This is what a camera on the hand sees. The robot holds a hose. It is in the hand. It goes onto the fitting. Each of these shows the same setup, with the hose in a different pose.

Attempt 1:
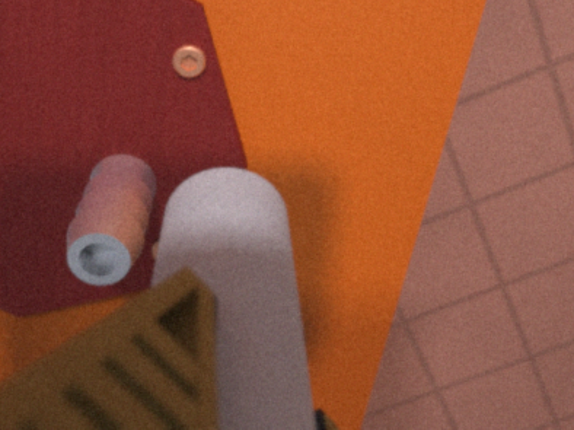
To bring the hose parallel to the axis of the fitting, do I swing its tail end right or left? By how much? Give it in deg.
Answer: 0 degrees

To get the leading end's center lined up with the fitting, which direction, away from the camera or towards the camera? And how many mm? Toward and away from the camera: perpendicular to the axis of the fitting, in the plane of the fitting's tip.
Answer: 19.1 mm away
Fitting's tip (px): (99, 259)
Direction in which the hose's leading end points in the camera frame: [-0.03, -0.37, 0.93]

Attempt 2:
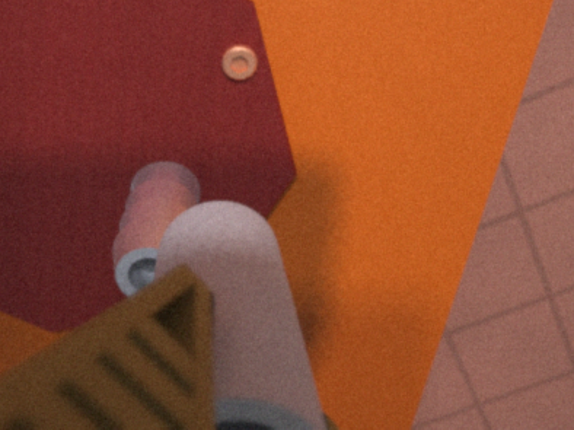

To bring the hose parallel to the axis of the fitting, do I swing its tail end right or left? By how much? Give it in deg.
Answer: 2 degrees left

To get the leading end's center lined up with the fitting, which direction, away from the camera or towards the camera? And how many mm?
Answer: 8.0 mm away
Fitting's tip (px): (149, 275)
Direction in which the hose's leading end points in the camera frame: [-0.09, -0.19, 0.98]
